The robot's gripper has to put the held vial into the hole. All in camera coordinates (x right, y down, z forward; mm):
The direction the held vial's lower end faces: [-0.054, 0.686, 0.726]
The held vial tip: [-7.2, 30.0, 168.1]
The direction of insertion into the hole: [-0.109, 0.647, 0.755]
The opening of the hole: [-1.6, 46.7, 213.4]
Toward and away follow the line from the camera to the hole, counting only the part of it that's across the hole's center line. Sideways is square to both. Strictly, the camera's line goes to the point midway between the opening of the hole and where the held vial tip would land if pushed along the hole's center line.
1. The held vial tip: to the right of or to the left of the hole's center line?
left
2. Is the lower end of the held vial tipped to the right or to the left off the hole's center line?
right
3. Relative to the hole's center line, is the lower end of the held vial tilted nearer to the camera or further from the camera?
nearer
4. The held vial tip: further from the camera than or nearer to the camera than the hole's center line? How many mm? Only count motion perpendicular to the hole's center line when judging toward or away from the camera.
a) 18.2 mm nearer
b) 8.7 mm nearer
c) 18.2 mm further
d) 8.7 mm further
a
